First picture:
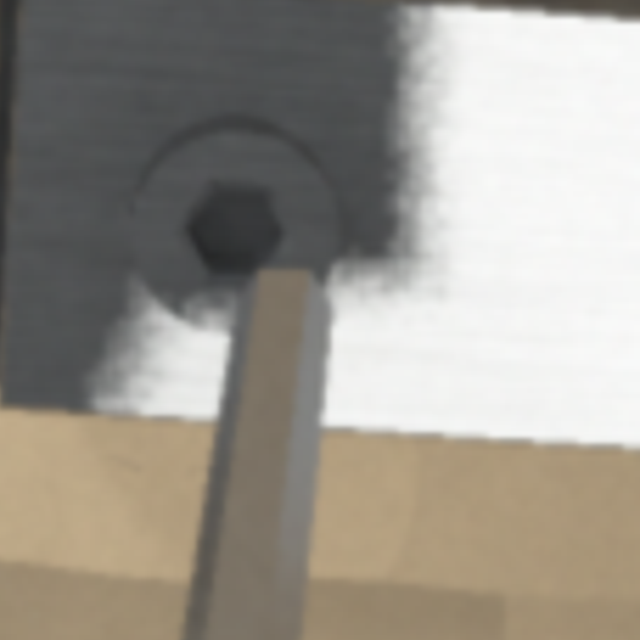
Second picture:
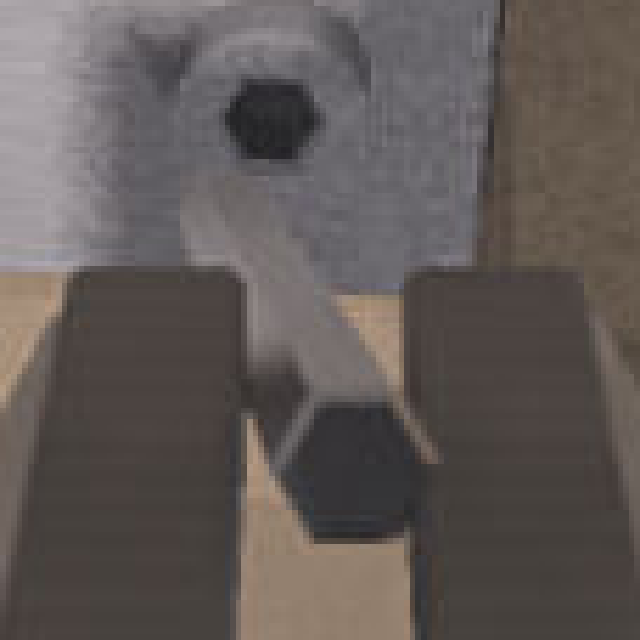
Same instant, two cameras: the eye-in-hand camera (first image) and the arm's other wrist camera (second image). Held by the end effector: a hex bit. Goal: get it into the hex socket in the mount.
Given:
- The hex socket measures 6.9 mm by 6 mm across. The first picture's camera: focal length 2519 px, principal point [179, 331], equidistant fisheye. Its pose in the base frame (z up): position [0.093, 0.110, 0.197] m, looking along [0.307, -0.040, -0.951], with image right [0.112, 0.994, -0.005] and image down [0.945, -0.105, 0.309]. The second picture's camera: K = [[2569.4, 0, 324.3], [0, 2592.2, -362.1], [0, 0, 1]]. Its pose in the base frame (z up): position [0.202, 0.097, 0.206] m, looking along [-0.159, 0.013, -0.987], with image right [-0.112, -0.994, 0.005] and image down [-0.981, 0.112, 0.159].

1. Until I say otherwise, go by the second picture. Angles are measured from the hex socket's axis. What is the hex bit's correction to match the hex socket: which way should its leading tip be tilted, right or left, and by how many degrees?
Right, 4.6 degrees
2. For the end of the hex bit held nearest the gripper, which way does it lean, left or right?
right
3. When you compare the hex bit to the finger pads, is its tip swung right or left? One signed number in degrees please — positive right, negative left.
-5.9
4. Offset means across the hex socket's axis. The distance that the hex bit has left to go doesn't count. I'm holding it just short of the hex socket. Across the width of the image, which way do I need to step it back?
To the right.
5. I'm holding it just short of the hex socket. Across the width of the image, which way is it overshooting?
To the left.
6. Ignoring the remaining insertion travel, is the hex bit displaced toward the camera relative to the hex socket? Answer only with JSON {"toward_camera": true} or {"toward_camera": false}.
{"toward_camera": true}
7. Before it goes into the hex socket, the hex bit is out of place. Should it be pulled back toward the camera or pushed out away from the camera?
Pushed out
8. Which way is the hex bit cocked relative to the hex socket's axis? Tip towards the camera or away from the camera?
Away
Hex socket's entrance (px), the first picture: [235, 234]
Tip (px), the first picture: [285, 302]
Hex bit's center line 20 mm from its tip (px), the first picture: [260, 492]
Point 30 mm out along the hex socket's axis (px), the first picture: [247, 339]
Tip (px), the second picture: [223, 213]
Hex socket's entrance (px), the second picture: [270, 125]
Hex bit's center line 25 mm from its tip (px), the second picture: [252, 268]
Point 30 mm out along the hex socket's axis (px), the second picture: [260, 335]
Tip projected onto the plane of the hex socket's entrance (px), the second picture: [231, 110]
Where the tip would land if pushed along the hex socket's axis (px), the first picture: [275, 250]
